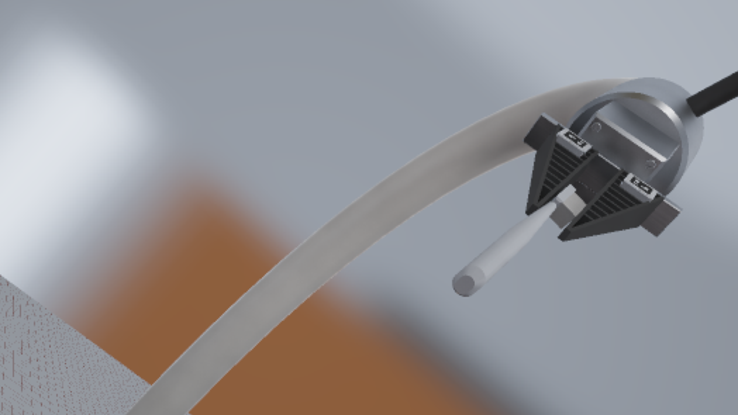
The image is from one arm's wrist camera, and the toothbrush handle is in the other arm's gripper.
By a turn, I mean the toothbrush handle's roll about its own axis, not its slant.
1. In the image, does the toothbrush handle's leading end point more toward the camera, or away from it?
toward

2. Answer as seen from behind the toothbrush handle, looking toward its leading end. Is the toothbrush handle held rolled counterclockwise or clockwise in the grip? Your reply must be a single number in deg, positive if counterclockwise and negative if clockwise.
+10.8

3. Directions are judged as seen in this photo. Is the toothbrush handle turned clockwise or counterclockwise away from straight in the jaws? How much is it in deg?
clockwise, 10.8°
